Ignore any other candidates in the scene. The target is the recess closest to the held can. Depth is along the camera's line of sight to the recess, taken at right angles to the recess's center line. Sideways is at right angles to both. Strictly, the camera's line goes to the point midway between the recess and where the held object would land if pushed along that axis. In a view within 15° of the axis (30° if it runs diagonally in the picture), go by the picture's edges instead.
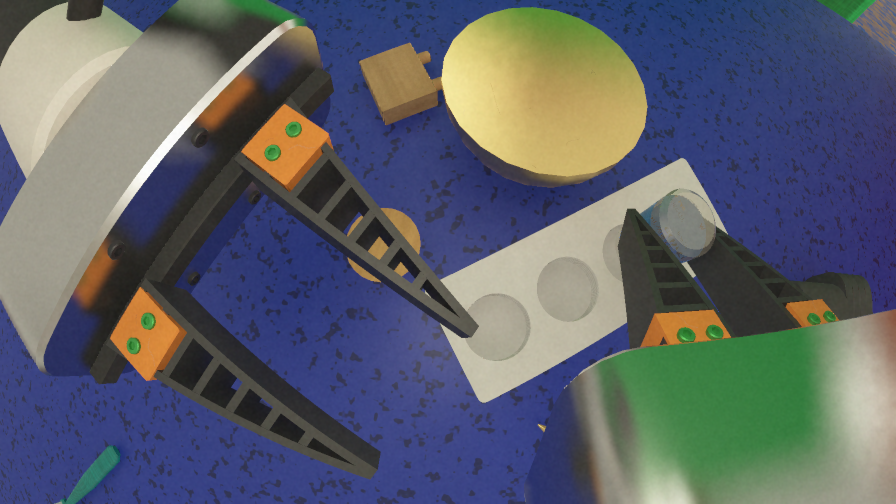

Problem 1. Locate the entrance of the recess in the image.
[630, 253]

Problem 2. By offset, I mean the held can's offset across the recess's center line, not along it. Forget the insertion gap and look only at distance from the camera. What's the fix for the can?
Move it away from the camera.

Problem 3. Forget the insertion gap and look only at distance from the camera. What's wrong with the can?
Too close to the camera.

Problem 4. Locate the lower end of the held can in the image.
[638, 249]

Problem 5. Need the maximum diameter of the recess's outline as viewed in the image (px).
62 px

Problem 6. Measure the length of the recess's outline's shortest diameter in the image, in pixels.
53 px

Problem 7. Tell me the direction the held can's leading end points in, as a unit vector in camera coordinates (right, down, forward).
[-0.01, 0.23, 0.97]

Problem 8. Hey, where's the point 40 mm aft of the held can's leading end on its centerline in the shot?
[691, 220]

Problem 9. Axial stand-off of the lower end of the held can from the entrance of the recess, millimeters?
11.4 mm

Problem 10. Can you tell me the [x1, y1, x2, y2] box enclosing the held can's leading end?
[617, 226, 658, 272]
